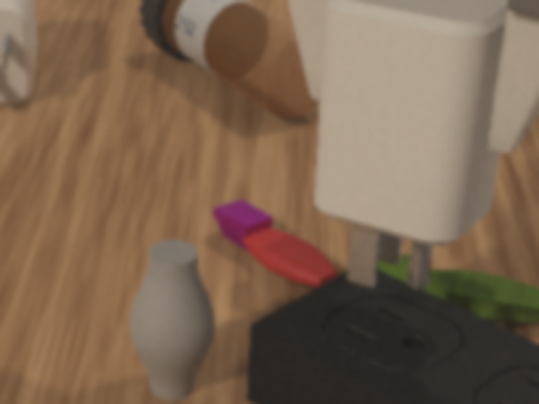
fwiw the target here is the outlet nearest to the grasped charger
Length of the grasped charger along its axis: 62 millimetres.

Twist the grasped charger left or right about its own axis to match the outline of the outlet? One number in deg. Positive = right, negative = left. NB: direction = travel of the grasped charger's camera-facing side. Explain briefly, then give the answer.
Across its tip, its midline runs from (362,269) to (427,288)
Matched to the outlet, that would run from (365,266) to (423,291)
So it's rolled about 10° right
Answer: -10
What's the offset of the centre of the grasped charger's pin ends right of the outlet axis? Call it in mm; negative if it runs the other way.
-1.6
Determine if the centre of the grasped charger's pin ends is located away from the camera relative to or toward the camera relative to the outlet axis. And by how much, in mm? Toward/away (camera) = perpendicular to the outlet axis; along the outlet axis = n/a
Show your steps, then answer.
Tip at (394,278), outlet at (393,331)
Gap along the axis ≈ 11.5 mm
Pushed straight in, it lands at (388,322)
Its miss has a component of 8.8 px away from the camera
Scale that way ≈ 2.27 px/mm
Offset = 8.8 / 2.27 = 3.9 mm
Answer: away, 3.9 mm
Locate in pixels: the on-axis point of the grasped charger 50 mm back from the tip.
(419,55)
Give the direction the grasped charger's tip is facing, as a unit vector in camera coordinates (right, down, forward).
[-0.02, 0.77, 0.64]
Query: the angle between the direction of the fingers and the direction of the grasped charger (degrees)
2°
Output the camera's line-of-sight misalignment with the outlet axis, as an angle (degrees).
58°
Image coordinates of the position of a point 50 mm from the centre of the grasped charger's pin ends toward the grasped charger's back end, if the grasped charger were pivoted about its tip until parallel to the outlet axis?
(425,58)
